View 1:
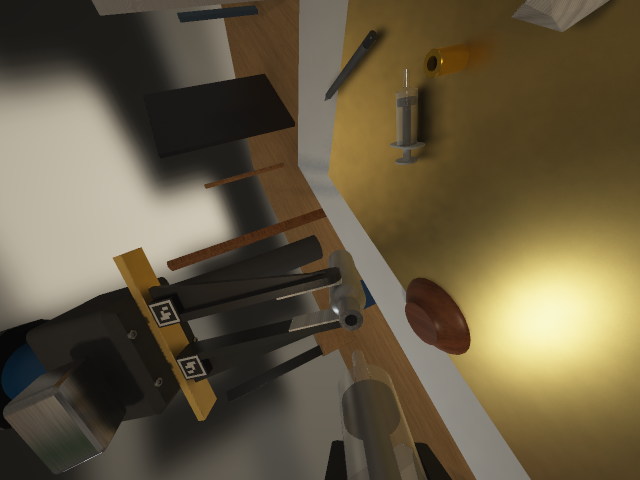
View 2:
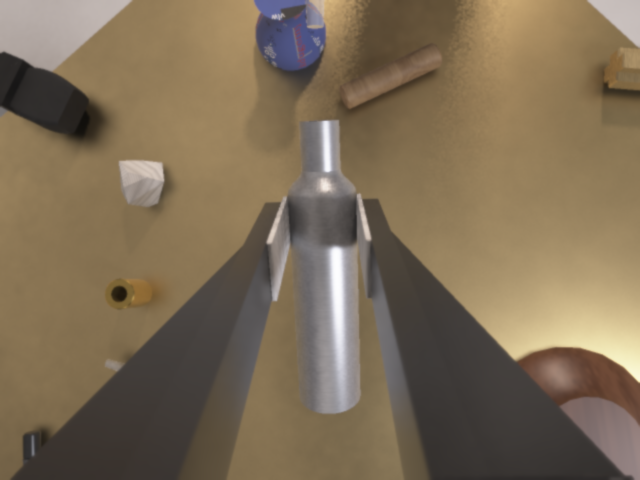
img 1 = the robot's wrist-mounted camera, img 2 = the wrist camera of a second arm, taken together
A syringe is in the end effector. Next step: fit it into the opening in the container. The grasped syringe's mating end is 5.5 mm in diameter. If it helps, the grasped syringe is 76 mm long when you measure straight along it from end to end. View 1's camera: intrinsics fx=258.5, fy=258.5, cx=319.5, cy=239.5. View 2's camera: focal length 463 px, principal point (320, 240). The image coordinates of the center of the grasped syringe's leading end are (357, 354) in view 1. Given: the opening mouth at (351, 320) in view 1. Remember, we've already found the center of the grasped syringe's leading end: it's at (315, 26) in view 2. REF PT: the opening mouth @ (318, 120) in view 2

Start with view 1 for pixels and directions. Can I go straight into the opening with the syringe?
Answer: Yes. It's lined up and straight, so guide it straight in.
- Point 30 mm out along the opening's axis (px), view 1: (359, 364)
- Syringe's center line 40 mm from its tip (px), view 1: (383, 470)
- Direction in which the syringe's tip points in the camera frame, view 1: [-0.01, -0.26, 0.97]
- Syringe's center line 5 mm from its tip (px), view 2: (314, 6)
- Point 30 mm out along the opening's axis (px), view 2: (314, 4)
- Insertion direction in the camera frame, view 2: [0.04, 0.96, 0.27]
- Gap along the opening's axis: 24.5 mm
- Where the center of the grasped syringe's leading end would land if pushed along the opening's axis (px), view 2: (318, 120)
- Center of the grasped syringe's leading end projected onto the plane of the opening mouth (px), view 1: (351, 320)
